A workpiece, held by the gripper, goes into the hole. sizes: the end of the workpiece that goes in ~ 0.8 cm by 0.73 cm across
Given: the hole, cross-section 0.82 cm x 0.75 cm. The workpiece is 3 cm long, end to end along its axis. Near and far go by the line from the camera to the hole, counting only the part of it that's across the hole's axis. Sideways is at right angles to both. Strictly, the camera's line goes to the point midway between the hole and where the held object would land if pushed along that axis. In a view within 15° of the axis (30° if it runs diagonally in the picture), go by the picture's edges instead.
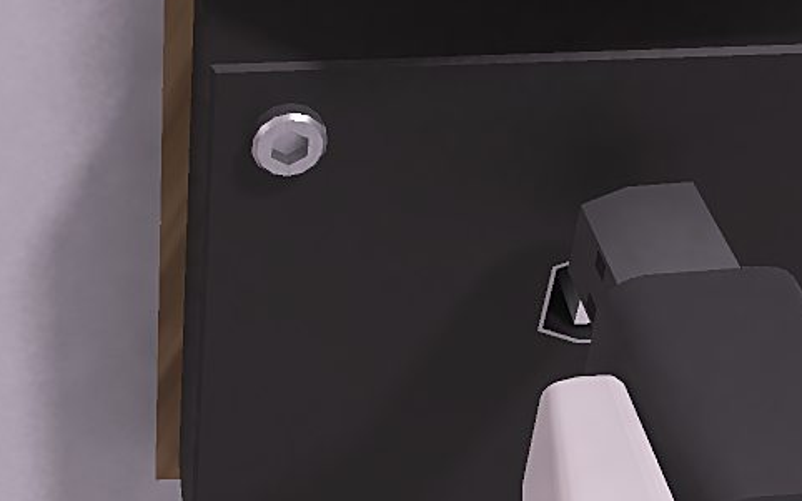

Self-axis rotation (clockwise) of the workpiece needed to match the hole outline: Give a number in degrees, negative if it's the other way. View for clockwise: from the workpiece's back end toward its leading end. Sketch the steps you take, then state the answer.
Across its leading end, its midline runs from (573, 235) to (679, 227)
Matched to the hole, that would run from (573, 234) to (678, 229)
So it's rolled about 2° counterclockwise
Final answer: 2
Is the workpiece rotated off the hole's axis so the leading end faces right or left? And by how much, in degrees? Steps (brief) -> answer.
Leading end at (626, 231)
20 mm back along its center line: (722, 428)
If it were straight, that would be at (709, 431)
The difference has a component of 12.7 px right
At about 17.78 px/mm, that's 12.7 / 17.78 = 0.7 mm
Its back end leans asin(0.7 / 20) = 2° that way, so its leading end points left
Final answer: Left, 2°
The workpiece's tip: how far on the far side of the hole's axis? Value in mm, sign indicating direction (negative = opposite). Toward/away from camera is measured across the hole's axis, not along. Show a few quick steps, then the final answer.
Leading end at (626, 231), hole at (599, 297)
Gap along the axis ≈ 3.9 mm
Pushed straight in, it lands at (612, 198)
Its miss has a component of 87.6 px toward the camera
Scale that way ≈ 10.27 px/mm
Offset = 87.6 / 10.27 = 8.5 mm
Final answer: -8.5
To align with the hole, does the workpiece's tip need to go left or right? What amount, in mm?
Left, 3.3 mm
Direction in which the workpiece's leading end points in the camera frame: [-0.03, -0.70, 0.71]
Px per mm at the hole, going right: 14.2
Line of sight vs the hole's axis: 43°
